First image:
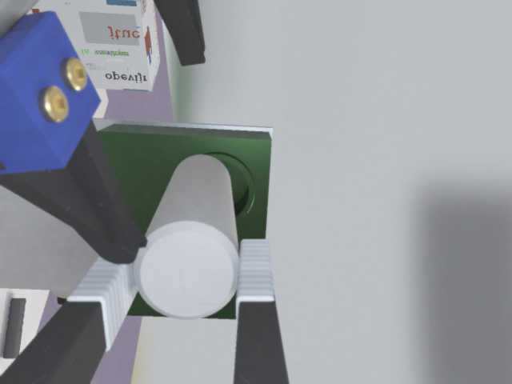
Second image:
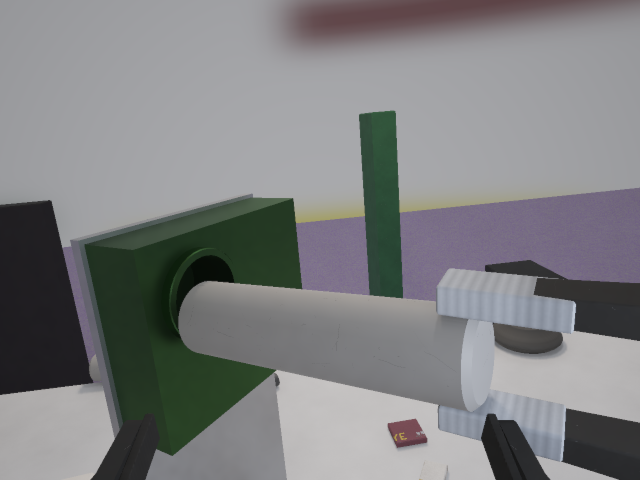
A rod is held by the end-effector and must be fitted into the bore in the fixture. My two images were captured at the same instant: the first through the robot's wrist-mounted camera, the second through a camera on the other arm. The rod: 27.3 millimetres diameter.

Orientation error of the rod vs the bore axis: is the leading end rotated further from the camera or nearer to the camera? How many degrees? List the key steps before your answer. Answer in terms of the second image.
If it were straight, the rod would be seen about 46° from end-on
It's seen about 43° from end-on
Its rear end leans 46 - 43 = 3° nearer to the camera, so its leading end points further from the camera
Final answer: further, 3 degrees
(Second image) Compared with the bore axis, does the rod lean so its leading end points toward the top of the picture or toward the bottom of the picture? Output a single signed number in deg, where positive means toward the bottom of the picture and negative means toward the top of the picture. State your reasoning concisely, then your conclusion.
Leading end at (203, 316)
50 mm back along its center line: (310, 332)
If it were straight, that would be at (313, 338)
The difference has a component of 5.4 px toward the top of the picture
At about 3.13 px/mm, that's 5.4 / 3.13 = 1.7 mm
Its rear end leans asin(1.7 / 50) = 2° that way, so its leading end points toward the bottom of the picture
Final answer: +2
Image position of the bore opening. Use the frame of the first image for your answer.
(216, 191)
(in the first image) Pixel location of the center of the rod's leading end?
(201, 182)
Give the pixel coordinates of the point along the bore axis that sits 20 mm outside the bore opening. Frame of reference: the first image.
(213, 204)
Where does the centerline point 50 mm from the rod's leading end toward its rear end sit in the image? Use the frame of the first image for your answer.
(196, 212)
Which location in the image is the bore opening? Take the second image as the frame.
(207, 295)
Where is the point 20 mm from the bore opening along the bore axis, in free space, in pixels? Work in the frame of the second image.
(247, 301)
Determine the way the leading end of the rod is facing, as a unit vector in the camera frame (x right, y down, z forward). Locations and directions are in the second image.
[-0.83, -0.01, 0.55]
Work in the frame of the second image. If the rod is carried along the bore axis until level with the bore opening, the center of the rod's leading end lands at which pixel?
(201, 315)
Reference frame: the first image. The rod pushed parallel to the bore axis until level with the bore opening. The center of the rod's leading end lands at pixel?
(201, 182)
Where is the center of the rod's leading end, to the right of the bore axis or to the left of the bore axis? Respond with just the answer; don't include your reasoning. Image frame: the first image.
left
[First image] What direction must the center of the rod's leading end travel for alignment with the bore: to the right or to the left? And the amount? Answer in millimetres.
right, 7.8 mm
